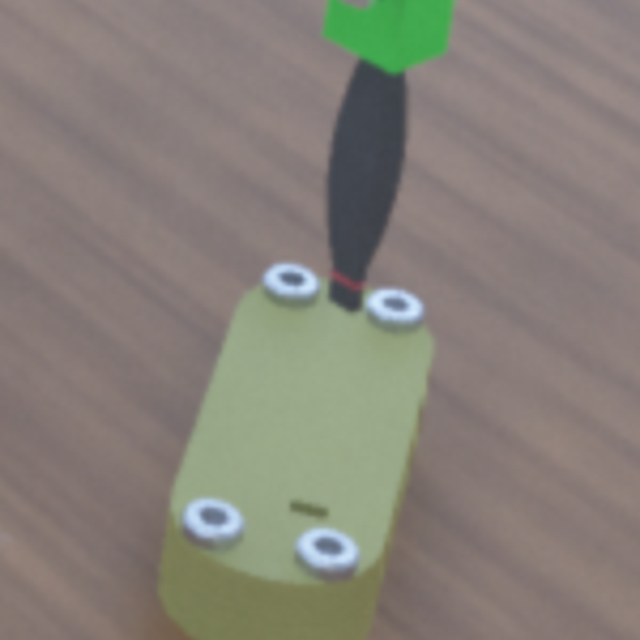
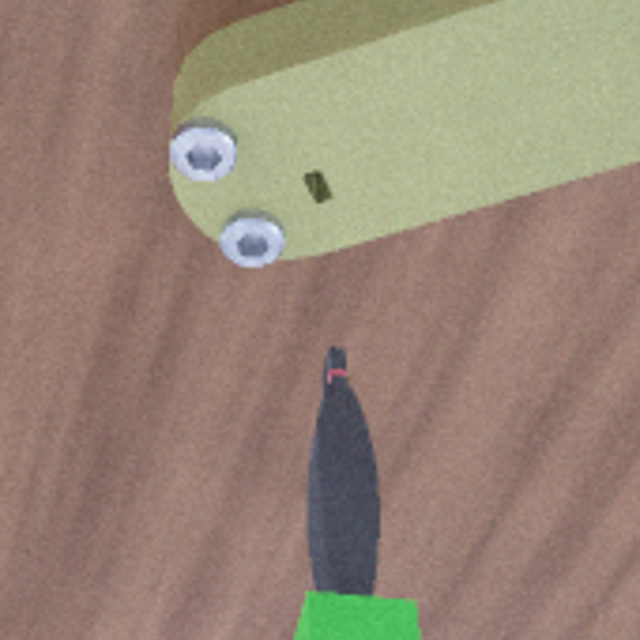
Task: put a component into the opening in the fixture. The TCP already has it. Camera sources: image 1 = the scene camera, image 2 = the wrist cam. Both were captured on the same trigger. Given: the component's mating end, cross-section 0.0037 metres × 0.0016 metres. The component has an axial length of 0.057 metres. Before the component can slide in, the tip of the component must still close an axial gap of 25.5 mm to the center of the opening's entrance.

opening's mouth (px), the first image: (309, 509)
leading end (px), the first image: (344, 305)
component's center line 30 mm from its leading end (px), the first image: (382, 57)
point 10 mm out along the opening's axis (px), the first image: (321, 432)
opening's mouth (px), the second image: (317, 187)
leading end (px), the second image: (333, 360)
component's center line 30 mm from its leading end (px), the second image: (349, 618)
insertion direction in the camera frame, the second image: [-0.03, -0.75, 0.66]
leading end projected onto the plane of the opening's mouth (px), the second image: (328, 184)
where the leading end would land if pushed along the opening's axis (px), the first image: (311, 504)

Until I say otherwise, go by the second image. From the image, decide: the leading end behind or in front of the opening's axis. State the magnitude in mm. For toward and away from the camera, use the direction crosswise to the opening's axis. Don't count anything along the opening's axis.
in front, 0.3 mm

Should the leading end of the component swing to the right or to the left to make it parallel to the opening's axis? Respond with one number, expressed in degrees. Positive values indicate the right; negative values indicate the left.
1

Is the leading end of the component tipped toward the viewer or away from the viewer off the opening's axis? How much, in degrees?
away, 1 degree

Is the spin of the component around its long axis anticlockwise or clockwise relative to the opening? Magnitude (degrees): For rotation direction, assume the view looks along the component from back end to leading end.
Unclear from this view: somewhere between 59 degrees clockwise and 27 degrees clockwise. A closer look or another angle would help.
